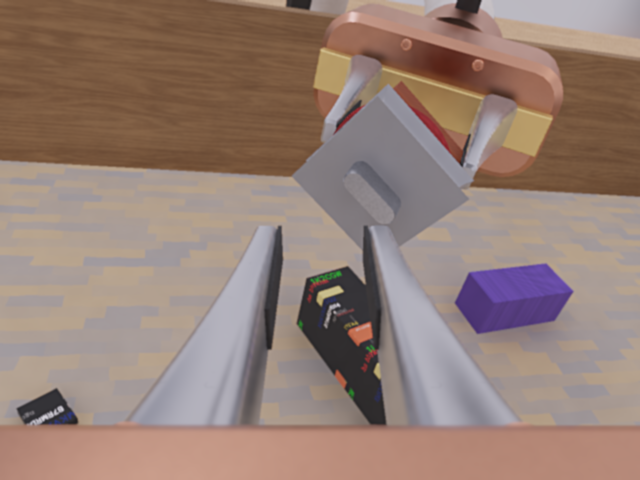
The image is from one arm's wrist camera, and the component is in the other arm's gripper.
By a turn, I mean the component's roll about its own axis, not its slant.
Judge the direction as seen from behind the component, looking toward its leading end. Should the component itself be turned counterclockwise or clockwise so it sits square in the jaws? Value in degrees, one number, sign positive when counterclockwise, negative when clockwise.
-31.7
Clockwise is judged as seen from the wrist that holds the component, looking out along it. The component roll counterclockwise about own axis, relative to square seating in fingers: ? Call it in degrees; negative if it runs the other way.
31.7
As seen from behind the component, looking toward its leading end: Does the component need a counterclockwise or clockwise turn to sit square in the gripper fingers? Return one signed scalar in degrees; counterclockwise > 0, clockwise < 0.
-31.7
